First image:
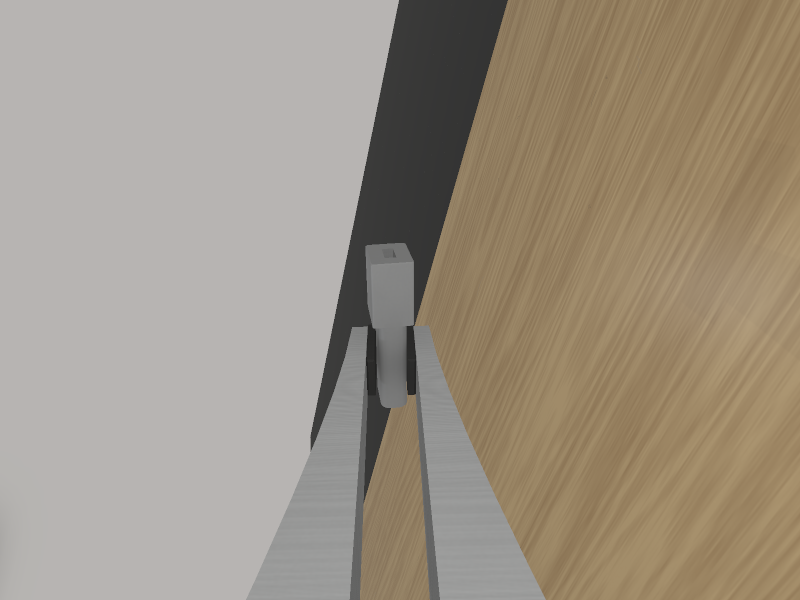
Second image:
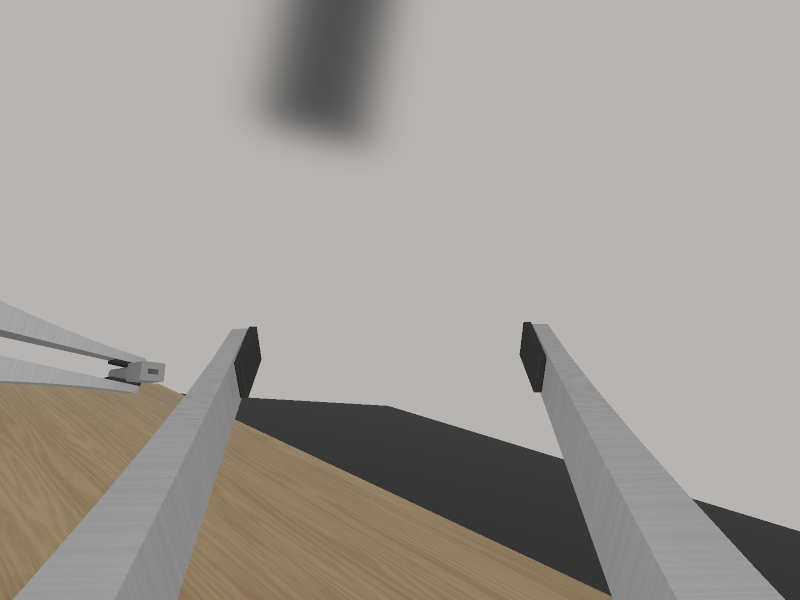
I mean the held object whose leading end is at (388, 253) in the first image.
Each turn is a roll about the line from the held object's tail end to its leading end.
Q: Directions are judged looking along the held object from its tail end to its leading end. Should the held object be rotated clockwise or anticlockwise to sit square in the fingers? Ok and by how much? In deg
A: 7° anticlockwise
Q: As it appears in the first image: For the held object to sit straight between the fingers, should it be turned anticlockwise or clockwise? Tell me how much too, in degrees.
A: 7° clockwise
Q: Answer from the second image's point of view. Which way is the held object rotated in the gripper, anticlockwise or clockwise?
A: anticlockwise
